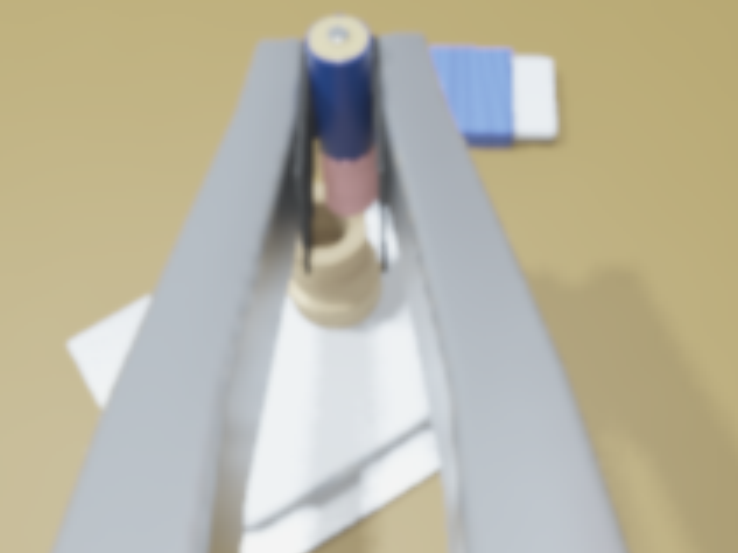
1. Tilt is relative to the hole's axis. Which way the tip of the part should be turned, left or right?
It should be turned to the right.
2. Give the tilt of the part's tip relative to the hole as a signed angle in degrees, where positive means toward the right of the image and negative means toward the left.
-2°
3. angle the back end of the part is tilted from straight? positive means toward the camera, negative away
-9°
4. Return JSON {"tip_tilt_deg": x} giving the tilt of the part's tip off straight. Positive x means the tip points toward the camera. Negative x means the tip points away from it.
{"tip_tilt_deg": 9}
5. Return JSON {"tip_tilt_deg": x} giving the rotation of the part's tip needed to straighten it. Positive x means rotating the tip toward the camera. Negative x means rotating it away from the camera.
{"tip_tilt_deg": -9}
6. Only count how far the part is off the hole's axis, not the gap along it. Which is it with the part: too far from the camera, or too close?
Too close to the camera, 3.1 mm.
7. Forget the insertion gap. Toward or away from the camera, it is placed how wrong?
Too much toward the camera
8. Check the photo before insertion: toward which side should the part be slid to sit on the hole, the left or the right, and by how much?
The left, 6.5 mm
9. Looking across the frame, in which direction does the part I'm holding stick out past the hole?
To the right.
